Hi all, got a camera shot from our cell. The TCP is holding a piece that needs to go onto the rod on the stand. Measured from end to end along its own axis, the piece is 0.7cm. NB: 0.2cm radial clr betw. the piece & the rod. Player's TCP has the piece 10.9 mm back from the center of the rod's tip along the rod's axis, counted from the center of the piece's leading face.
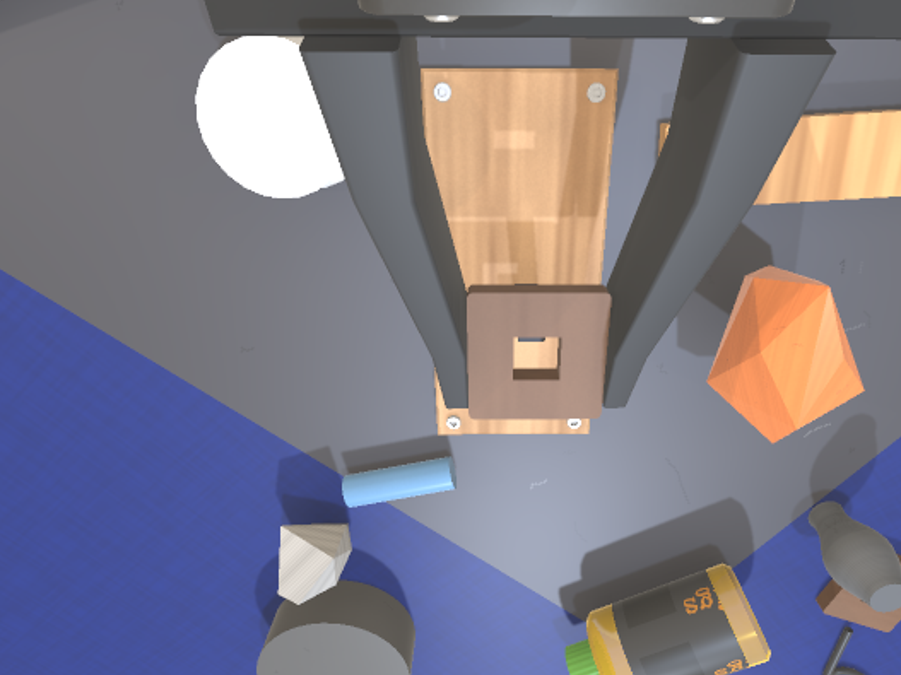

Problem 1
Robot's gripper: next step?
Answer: It's lined up and straight, so slide it straight on.
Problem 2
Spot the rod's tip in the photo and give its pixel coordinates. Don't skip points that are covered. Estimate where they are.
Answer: (532, 329)
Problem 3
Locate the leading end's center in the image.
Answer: (535, 347)
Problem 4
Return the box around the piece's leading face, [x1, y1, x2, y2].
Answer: [467, 283, 606, 406]
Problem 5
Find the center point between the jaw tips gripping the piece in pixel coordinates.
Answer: (533, 374)
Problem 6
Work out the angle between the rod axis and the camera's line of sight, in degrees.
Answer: 22
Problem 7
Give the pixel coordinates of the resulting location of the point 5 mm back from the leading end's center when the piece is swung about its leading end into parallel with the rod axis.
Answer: (536, 356)
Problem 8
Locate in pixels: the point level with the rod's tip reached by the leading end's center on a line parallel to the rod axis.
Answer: (532, 330)
